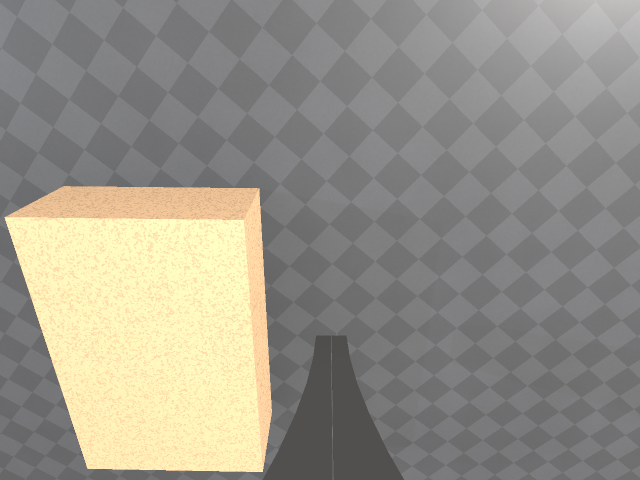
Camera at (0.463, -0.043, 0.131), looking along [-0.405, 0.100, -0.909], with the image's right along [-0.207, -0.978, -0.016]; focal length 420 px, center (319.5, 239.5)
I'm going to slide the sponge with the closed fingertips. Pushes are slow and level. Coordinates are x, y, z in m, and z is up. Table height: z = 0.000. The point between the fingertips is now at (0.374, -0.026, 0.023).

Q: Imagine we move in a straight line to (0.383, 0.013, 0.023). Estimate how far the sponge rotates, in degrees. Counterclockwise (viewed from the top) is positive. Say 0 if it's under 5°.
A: 0

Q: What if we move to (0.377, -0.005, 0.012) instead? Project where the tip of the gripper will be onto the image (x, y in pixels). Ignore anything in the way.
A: (270, 336)

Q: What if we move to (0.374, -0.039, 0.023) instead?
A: (368, 349)

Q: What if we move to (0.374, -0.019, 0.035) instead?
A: (307, 386)

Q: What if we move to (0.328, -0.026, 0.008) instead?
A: (353, 420)

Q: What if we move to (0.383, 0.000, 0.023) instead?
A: (245, 345)

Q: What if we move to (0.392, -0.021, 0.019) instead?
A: (303, 306)

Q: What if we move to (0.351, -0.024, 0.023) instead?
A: (336, 407)
